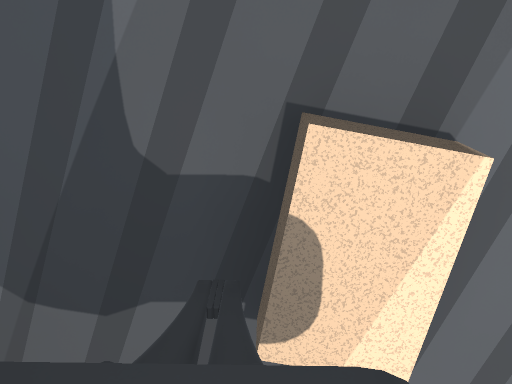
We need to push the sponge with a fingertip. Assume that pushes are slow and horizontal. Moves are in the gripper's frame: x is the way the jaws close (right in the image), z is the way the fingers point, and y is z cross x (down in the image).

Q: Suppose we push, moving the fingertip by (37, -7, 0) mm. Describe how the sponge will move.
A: It slides along with almost no turn.

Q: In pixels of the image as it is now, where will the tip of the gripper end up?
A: (311, 270)

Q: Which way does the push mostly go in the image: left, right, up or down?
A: right

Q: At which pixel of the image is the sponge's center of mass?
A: (355, 251)
